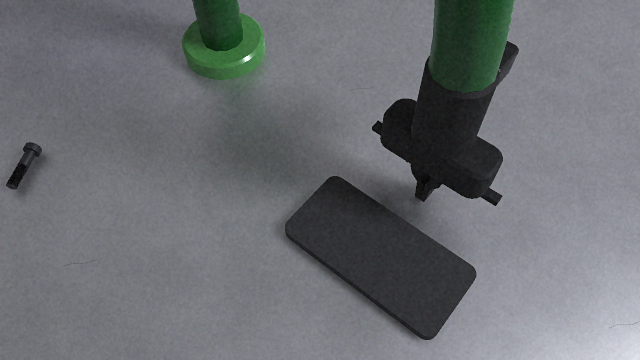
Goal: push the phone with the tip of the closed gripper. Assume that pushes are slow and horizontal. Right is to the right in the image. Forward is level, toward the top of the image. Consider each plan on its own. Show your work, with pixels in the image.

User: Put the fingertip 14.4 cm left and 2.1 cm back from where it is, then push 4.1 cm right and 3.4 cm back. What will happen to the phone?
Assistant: Center of mass: (377, 251)
Path: (266, 213) to (312, 247)
Looking along the push, its line passes 3.3 cm right of the center of mass.
Pushing on the right turns it counterclockwise.
Answer: It slides, and turns counterclockwise by about 5° (seen from above).

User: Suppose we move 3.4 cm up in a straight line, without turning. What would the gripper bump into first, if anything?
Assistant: Path of the gripper's tip: (424, 193) to (430, 172)
Height above the table: 0.5 cm to 3.8 cm
Nothing is in the way.
Answer: Nothing
